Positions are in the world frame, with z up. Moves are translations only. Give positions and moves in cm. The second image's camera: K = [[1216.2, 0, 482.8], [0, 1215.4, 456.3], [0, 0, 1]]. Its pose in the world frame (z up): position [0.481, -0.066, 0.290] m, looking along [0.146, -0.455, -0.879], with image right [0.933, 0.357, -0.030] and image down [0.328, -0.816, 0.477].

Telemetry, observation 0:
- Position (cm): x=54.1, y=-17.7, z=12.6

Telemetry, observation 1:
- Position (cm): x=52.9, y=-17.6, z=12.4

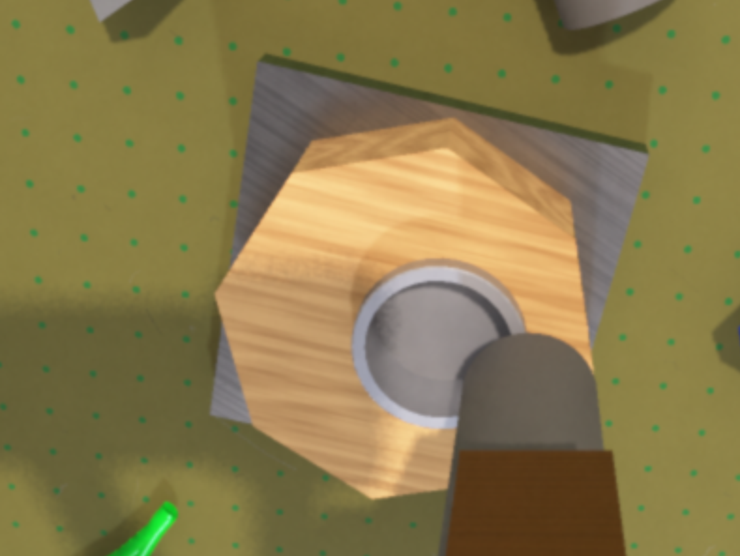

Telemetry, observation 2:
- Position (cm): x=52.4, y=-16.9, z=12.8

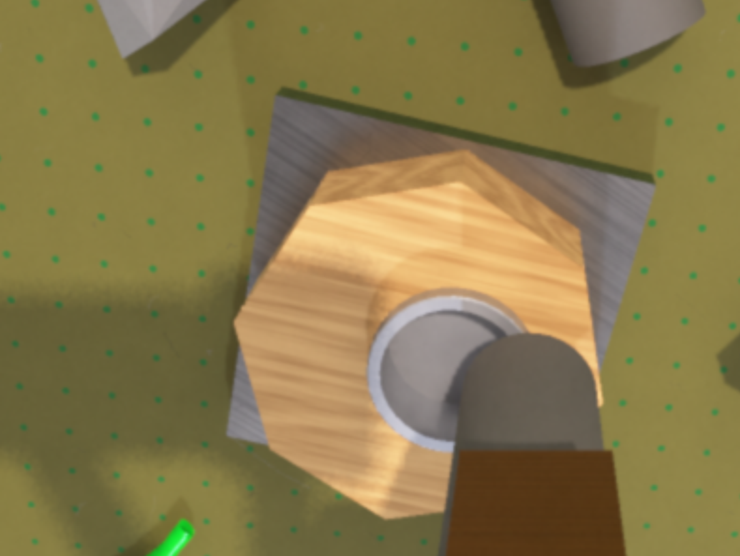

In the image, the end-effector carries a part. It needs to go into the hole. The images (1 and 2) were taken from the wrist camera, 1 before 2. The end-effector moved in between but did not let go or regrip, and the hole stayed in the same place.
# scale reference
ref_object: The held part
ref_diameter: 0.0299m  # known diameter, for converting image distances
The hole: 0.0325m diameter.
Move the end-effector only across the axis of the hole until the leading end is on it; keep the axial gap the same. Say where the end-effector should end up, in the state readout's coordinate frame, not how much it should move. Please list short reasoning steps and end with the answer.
Now at x=52.4, y=-16.9, z=12.8
Move by x=-1.7, y=-0.4, z=0.0
x: 52.4 - 1.7 = 50.7
y: -16.9 - 0.4 = -17.3
z: 12.8 + 0.0 = 12.8
=> x=50.7, y=-17.3, z=12.8
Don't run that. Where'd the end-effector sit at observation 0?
x=54.1, y=-17.7, z=12.6
